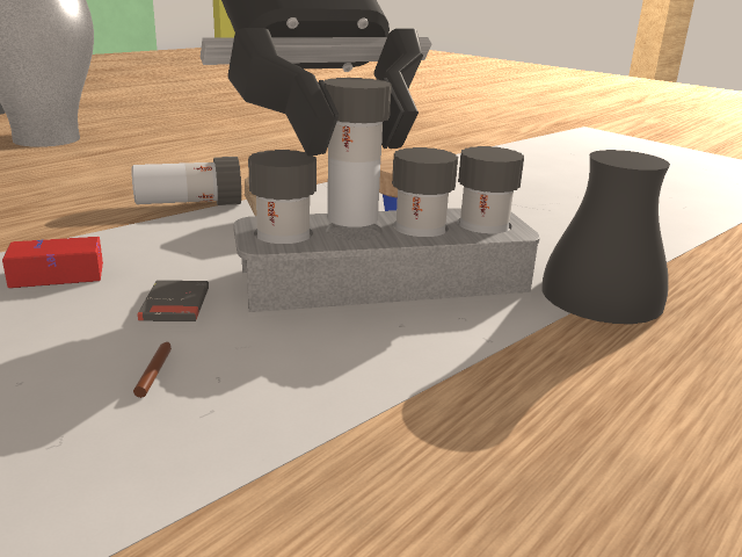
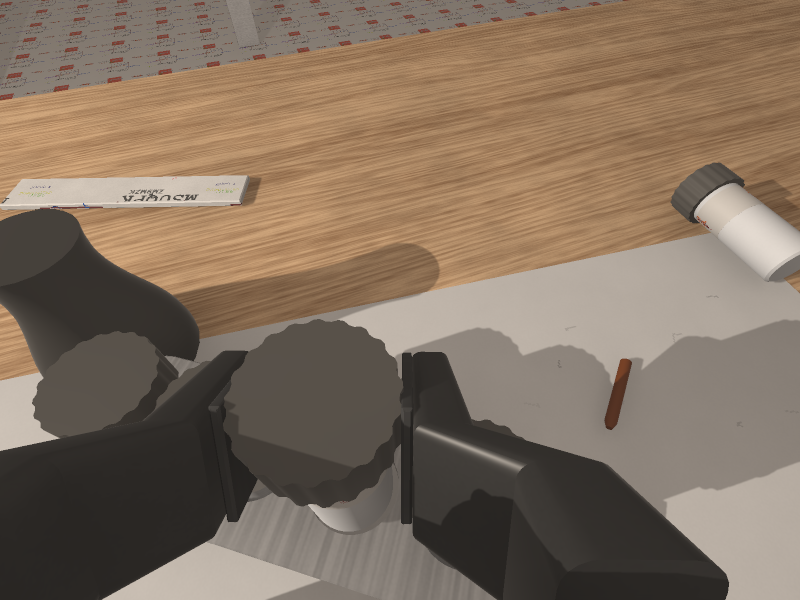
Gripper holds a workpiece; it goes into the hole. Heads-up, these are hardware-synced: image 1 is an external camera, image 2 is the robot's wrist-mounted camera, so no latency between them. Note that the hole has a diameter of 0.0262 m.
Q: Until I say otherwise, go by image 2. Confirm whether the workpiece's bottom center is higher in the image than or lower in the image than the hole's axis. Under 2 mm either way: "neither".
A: neither
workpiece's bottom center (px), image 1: (352, 220)
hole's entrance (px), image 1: (353, 229)
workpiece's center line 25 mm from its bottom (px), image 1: (354, 166)
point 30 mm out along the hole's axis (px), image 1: (355, 165)
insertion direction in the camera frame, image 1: [-0.04, 0.91, 0.41]
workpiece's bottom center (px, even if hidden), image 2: (352, 485)
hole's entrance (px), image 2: (353, 483)
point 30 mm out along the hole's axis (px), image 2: (341, 451)
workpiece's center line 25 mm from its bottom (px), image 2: (341, 458)
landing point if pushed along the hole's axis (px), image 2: (353, 488)
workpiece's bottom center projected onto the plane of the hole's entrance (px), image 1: (352, 228)
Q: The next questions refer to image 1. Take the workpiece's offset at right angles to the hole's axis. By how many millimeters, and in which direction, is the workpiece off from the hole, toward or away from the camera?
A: 1.3 mm away from the camera
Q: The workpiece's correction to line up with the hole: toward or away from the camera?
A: Toward
